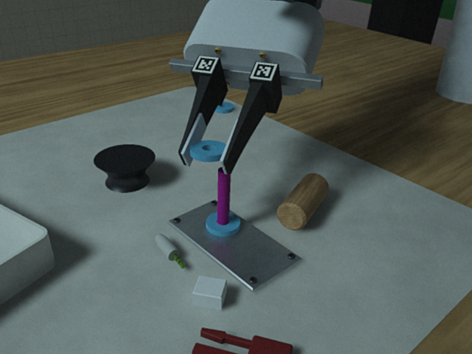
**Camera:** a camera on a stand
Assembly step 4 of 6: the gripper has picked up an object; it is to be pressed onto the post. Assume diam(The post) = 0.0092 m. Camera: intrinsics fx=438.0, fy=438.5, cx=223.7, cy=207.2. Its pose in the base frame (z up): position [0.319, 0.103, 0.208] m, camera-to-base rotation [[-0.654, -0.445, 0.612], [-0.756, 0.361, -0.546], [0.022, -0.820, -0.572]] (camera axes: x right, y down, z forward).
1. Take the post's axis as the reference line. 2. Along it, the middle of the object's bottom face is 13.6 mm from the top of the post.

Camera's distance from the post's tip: 30.9 cm

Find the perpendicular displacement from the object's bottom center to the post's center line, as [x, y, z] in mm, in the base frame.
[-5.0, -9.8, 0.0]

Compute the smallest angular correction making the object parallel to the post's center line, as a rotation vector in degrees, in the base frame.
[-2, -3, 0]
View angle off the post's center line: 60 deg
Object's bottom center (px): (209, 154)
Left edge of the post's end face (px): (217, 169)

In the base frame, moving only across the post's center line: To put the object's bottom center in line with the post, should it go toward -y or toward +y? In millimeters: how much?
9.8 mm -y
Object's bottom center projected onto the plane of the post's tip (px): (209, 171)
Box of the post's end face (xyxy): [217, 166, 231, 173]

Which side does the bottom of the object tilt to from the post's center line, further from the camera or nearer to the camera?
Nearer

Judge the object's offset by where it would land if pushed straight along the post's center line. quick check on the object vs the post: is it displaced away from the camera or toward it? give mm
toward the camera, 2.6 mm
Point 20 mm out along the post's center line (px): (225, 144)
